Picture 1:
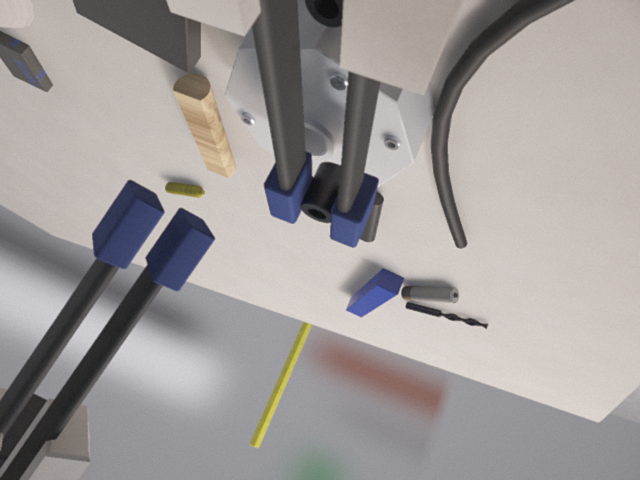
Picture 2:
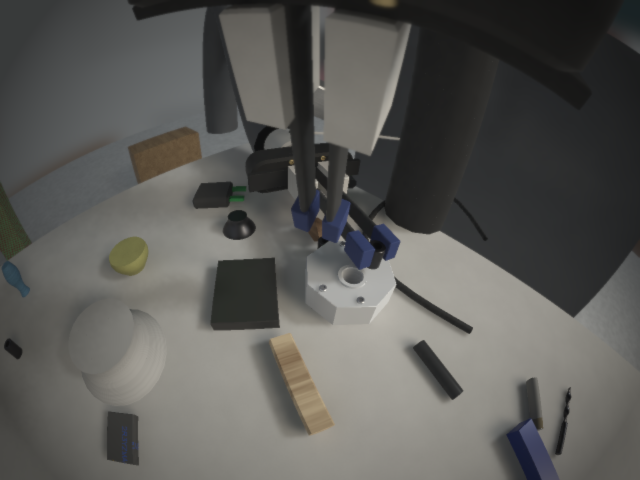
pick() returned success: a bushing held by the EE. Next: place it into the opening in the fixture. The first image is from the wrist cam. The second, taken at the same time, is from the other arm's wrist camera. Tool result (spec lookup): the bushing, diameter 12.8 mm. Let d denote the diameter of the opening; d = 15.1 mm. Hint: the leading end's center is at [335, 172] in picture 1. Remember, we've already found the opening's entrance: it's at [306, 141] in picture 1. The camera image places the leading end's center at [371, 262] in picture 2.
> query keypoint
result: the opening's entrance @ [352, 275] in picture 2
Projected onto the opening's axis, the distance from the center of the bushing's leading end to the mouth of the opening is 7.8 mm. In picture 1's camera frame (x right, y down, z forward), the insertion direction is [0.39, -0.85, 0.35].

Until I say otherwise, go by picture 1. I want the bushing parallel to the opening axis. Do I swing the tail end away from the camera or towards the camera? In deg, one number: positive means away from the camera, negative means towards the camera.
-1

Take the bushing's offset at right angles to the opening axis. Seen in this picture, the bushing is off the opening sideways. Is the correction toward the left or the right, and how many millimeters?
Toward the left, 14.1 mm

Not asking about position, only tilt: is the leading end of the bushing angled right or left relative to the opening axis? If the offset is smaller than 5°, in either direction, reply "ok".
ok

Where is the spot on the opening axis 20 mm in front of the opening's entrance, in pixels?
[283, 186]

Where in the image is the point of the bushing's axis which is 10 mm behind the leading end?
[324, 196]

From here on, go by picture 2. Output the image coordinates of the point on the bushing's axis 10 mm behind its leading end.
[374, 253]

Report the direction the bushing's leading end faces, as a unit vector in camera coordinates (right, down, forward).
[-0.10, 0.74, 0.67]

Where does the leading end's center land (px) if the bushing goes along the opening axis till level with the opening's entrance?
[369, 270]

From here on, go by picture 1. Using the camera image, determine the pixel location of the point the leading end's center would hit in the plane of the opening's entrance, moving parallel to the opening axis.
[343, 155]
